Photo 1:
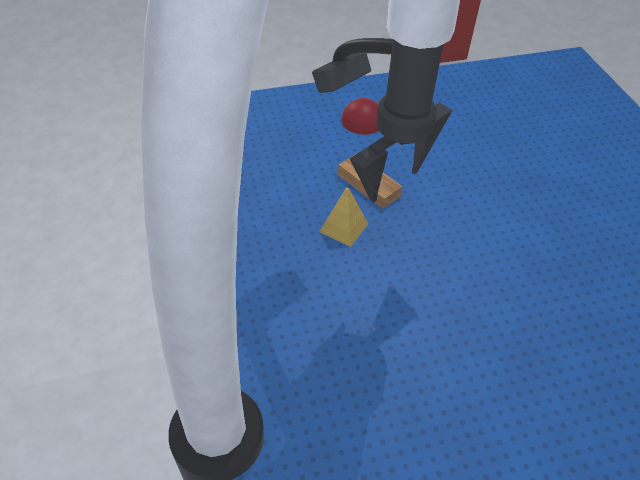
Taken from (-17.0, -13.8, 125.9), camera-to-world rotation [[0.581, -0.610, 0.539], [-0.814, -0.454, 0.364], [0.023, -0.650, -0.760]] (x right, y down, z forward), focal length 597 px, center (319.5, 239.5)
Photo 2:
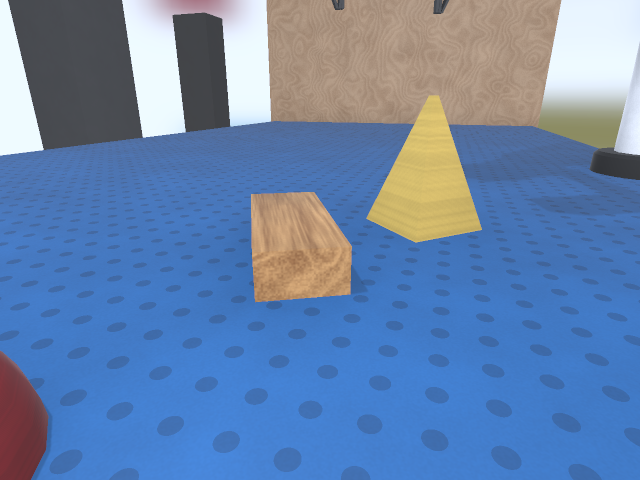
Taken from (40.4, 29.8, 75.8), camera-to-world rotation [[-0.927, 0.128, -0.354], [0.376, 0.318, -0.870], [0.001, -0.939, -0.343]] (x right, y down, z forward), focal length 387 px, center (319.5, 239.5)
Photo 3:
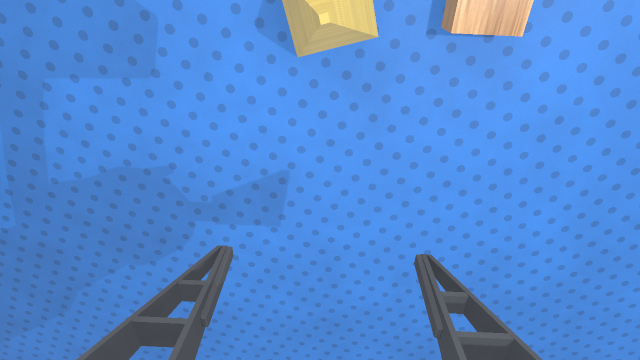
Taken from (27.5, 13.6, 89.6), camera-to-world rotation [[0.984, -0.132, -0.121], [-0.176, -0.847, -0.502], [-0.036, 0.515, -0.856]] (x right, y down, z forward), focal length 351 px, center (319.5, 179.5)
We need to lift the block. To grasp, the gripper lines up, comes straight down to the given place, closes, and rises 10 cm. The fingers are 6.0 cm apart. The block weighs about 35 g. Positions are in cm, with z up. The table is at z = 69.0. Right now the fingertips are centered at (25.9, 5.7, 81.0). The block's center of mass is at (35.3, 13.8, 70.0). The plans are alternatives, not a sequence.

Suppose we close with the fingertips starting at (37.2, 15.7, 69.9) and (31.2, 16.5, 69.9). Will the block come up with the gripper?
No

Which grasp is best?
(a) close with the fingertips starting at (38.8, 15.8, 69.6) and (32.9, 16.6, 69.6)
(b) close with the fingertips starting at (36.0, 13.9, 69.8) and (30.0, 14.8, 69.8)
(a)

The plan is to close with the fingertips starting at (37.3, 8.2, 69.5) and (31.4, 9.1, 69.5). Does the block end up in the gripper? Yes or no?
No

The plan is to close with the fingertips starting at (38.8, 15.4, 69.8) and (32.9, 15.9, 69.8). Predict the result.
It's held firmly, and lifts cleanly.

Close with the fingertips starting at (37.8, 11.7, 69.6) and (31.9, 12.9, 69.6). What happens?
It's held firmly, and lifts cleanly.

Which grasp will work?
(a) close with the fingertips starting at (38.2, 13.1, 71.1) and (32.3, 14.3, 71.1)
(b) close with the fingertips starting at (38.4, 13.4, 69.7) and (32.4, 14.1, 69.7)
(b)
